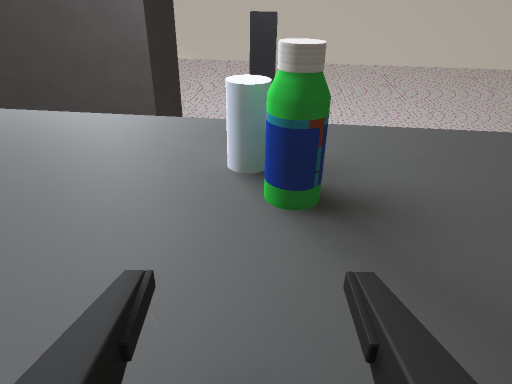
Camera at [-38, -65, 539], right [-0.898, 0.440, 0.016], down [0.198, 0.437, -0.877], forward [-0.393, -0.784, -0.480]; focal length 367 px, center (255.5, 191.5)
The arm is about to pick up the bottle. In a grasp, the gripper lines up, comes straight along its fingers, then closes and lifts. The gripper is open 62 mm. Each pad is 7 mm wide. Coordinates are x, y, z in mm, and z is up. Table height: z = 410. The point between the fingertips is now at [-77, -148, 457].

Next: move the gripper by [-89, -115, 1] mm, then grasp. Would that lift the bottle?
Yes.
